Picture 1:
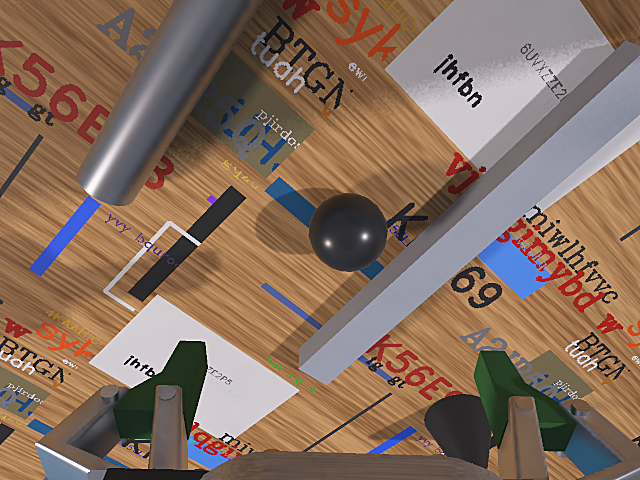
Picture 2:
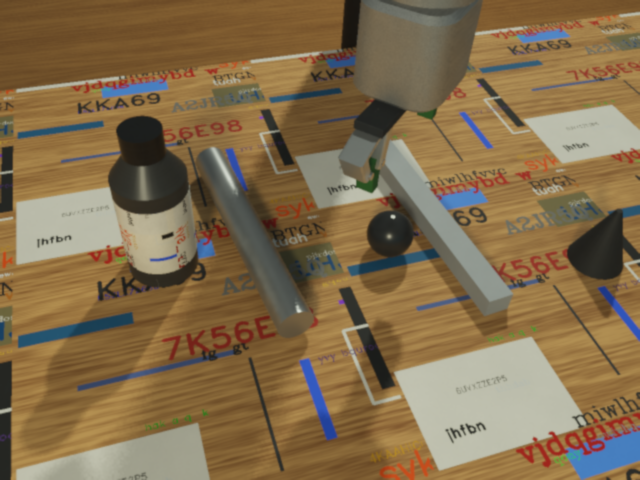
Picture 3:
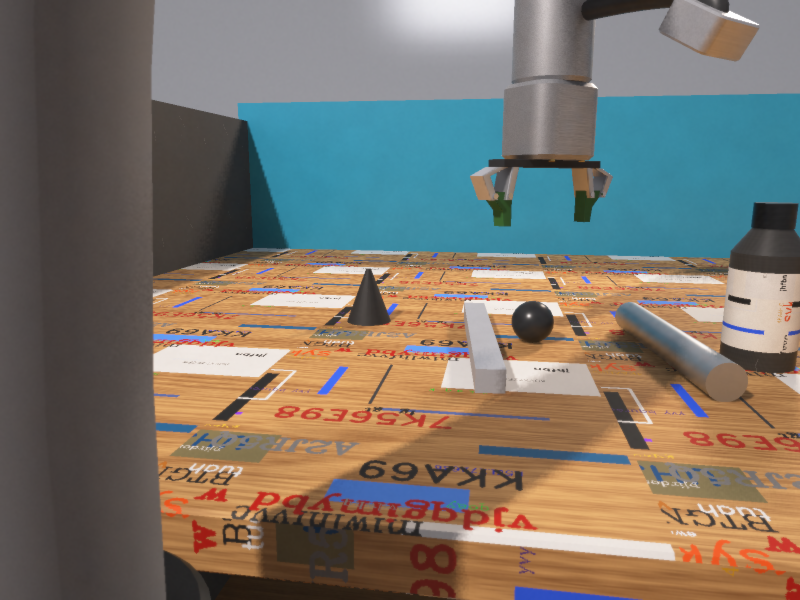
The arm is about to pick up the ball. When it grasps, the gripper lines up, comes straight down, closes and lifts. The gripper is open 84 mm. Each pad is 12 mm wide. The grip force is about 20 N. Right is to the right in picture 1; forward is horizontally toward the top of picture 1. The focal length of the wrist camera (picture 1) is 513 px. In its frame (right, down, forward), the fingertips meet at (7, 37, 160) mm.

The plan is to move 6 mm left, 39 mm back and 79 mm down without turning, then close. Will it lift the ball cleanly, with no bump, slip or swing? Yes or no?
No

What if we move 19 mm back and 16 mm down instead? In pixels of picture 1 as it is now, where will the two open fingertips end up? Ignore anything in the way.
(221, 361) and (456, 369)

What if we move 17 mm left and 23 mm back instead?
(163, 406) and (414, 414)
